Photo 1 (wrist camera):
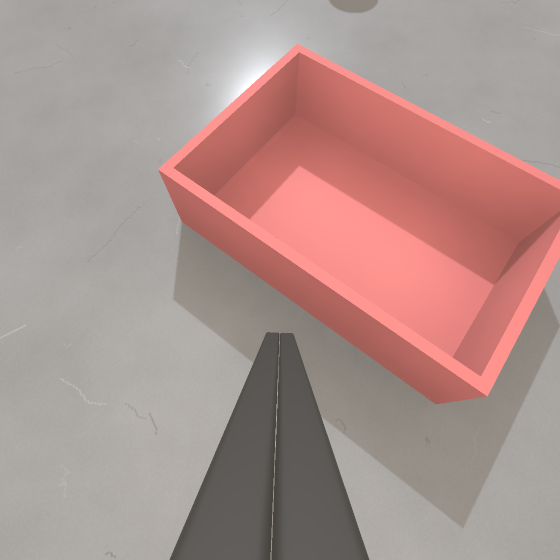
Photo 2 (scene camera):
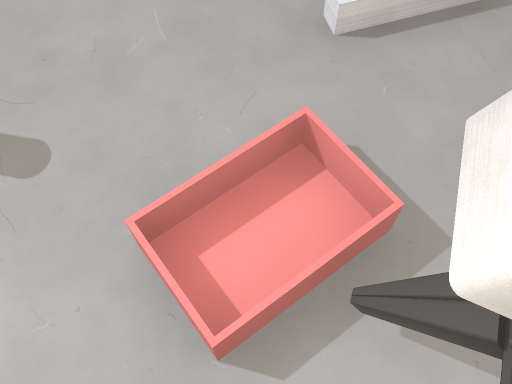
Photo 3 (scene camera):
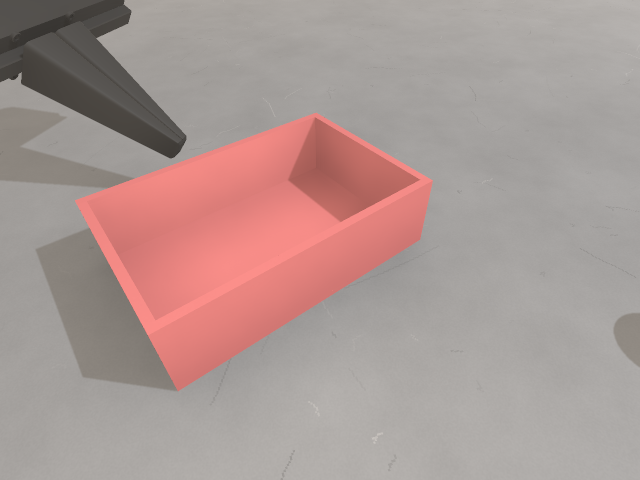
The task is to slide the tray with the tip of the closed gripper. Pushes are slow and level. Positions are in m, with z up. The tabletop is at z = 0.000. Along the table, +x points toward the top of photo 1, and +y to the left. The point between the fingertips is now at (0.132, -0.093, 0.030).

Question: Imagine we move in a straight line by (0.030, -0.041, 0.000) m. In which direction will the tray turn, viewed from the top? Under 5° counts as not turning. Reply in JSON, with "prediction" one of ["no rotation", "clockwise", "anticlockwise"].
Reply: {"prediction": "anticlockwise"}

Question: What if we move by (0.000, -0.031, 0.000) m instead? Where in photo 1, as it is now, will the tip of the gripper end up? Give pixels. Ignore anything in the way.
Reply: (374, 347)

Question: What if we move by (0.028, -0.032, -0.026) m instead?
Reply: (354, 293)

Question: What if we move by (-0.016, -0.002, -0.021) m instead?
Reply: (283, 402)

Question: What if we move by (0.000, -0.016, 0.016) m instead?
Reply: (335, 335)

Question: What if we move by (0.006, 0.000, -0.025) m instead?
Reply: (278, 345)

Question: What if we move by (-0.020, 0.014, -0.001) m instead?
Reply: (232, 414)

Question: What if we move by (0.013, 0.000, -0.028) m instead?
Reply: (278, 329)
